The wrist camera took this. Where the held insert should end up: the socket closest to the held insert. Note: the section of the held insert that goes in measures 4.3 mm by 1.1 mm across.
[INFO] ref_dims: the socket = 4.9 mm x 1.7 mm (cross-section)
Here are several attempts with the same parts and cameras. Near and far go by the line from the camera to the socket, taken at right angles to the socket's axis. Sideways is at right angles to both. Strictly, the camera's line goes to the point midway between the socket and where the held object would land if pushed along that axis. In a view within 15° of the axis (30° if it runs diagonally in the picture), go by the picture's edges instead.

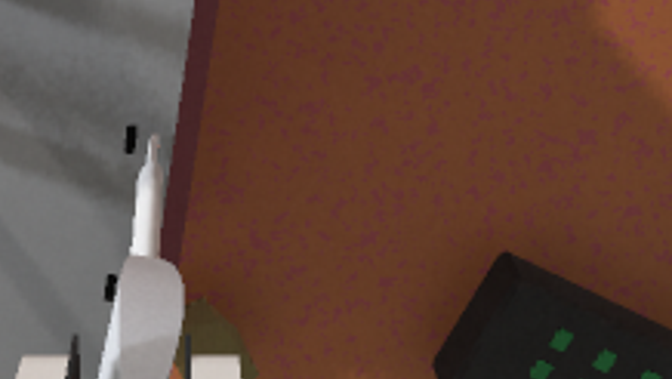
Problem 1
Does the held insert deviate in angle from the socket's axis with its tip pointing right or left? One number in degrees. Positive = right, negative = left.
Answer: -1
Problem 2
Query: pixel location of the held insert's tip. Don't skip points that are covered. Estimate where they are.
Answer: (152, 145)
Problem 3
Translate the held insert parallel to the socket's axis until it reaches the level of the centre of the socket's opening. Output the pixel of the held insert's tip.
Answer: (152, 141)

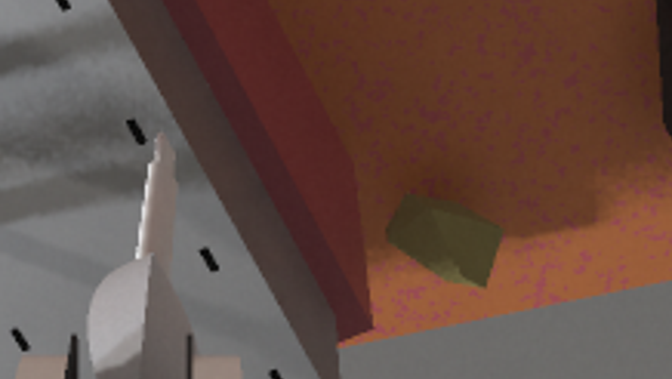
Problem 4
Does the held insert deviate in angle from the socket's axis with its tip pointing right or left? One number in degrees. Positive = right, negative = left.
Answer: -2
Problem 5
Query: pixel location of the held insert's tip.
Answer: (166, 143)
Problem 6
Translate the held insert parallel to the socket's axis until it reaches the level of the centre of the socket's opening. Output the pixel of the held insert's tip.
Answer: (172, 117)

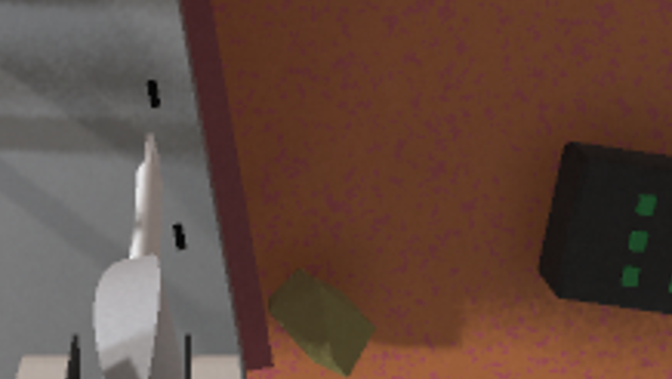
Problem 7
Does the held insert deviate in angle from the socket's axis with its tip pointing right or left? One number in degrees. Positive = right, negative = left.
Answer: 1
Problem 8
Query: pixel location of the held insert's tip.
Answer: (152, 145)
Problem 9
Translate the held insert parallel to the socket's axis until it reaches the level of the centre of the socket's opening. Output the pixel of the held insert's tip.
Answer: (154, 112)

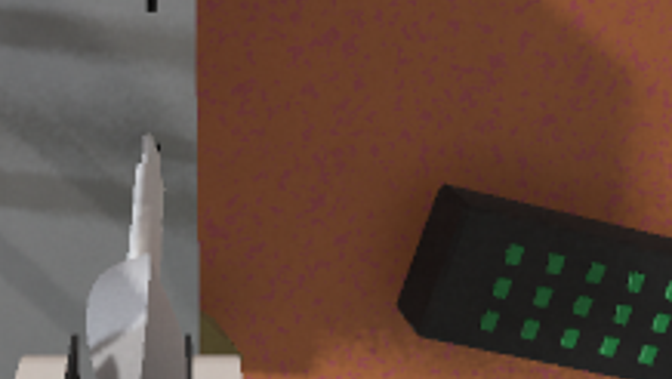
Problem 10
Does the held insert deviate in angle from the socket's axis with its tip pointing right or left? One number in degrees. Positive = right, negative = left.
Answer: 11
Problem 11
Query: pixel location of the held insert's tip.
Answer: (152, 145)
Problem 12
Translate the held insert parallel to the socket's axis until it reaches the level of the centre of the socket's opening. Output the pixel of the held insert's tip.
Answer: (151, 144)

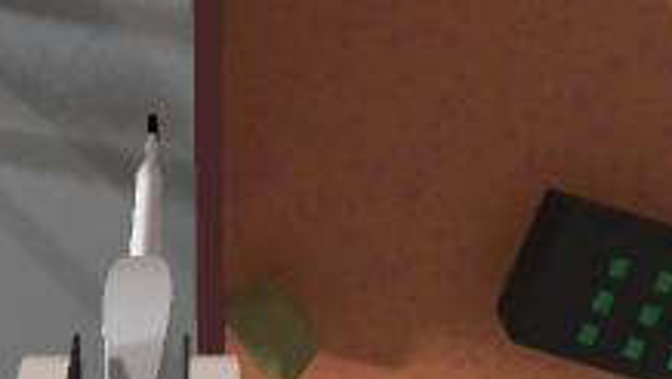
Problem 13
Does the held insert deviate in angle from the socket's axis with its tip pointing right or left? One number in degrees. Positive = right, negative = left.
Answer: 0
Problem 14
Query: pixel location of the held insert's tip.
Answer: (151, 145)
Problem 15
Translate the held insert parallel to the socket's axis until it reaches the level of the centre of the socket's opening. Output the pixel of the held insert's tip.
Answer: (152, 128)

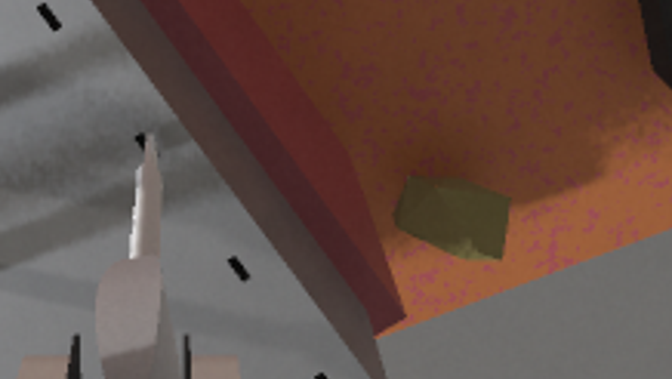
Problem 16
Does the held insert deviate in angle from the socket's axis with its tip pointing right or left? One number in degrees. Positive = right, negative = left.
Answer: 1
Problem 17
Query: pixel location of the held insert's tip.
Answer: (152, 145)
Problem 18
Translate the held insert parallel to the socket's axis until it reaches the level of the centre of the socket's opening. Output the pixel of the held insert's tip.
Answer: (152, 142)

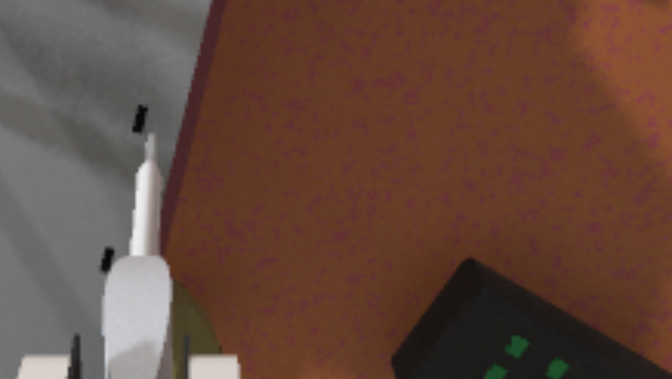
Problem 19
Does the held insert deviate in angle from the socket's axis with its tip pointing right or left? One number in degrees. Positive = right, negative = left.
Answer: 0
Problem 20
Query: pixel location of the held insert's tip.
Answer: (151, 145)
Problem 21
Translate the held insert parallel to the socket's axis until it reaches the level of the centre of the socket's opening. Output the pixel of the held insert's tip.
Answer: (153, 120)

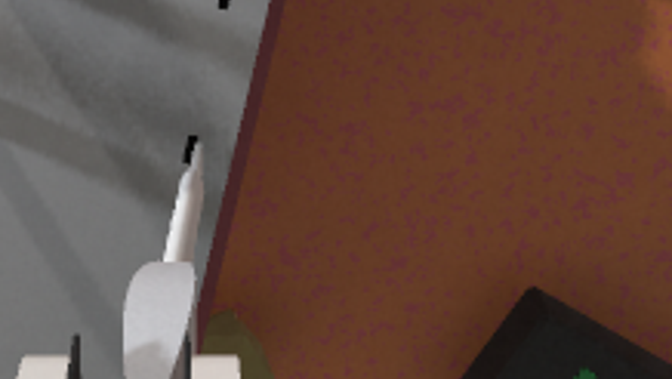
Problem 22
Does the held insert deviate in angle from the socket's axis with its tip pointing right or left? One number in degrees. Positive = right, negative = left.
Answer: 3
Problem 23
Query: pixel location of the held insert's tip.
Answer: (198, 156)
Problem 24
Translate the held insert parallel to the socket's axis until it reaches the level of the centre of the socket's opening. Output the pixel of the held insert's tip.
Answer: (199, 148)
